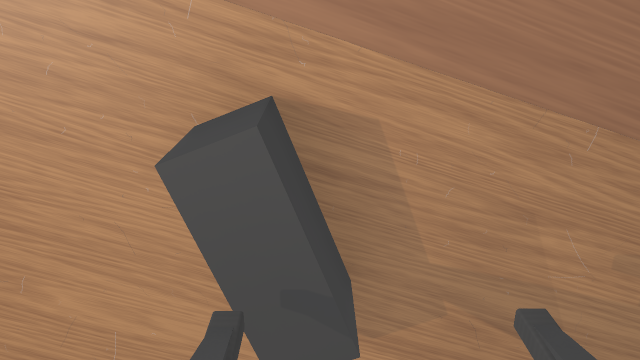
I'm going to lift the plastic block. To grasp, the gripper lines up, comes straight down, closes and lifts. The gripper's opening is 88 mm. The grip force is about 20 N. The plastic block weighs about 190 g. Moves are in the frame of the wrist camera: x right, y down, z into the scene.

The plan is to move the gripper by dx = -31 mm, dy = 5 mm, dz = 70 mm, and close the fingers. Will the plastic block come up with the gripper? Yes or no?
Yes

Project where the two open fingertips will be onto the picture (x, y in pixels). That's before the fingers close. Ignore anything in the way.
(201, 287) and (387, 285)

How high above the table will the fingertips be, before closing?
14 mm
